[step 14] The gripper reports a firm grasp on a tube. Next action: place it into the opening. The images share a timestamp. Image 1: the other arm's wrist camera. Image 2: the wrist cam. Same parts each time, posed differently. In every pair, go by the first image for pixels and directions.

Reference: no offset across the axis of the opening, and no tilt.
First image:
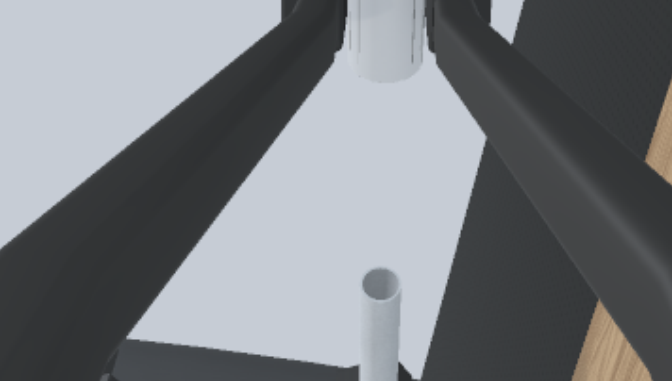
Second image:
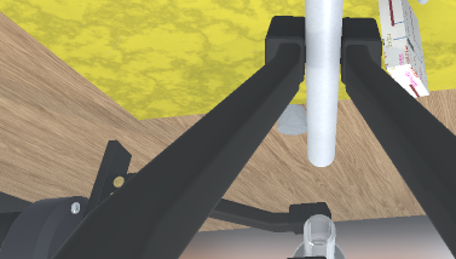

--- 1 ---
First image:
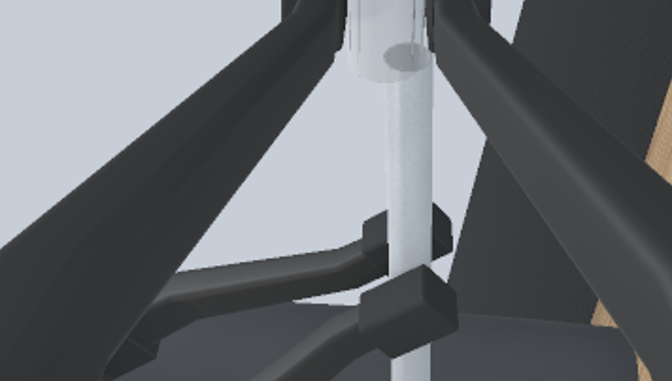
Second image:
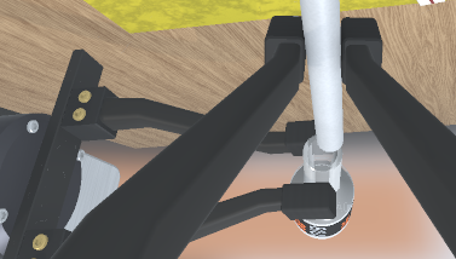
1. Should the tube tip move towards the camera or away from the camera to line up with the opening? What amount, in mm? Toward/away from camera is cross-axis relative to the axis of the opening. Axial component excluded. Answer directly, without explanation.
2.4 mm towards

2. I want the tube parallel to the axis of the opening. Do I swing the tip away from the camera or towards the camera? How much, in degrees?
3 deg towards
